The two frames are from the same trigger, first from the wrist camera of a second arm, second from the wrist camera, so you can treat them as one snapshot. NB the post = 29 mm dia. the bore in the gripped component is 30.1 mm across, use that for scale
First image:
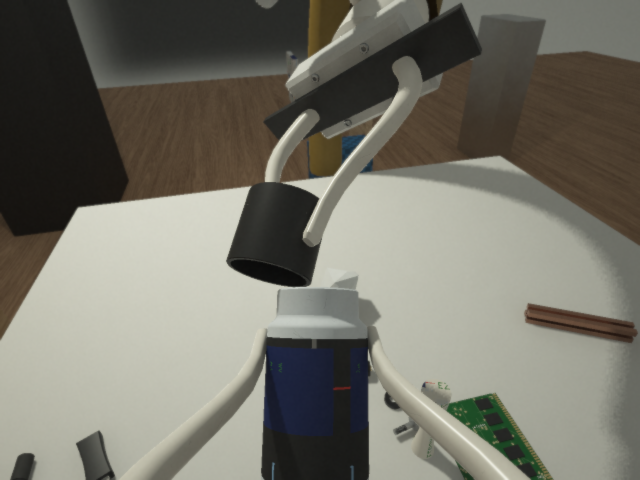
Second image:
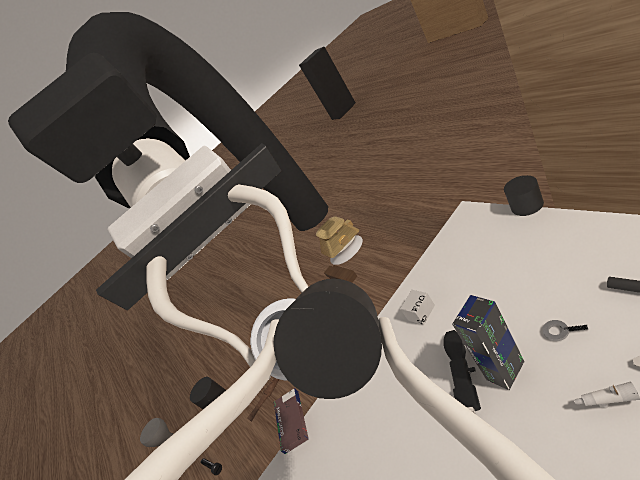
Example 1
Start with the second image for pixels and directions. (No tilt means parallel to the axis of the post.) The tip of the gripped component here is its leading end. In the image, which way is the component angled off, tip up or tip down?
Tip up
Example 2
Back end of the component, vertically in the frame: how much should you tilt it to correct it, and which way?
14°, up
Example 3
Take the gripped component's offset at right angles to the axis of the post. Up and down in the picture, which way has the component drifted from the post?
Up
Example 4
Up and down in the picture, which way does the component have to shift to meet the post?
Down
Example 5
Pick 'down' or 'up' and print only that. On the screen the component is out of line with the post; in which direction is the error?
up
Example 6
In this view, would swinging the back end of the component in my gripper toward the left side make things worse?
Yes
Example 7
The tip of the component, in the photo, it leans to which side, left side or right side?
right
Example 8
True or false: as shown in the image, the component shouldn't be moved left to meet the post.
False
